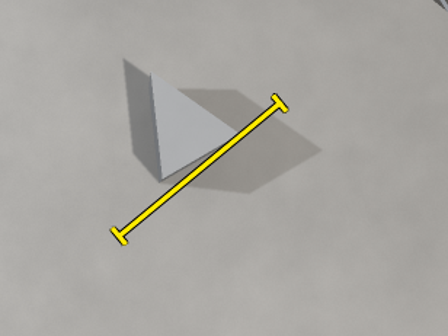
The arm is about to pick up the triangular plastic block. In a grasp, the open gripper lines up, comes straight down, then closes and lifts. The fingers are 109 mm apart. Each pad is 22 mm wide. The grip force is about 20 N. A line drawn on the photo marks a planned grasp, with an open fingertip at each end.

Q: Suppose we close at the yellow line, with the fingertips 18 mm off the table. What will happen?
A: It's held firmly, and lifts cleanly.
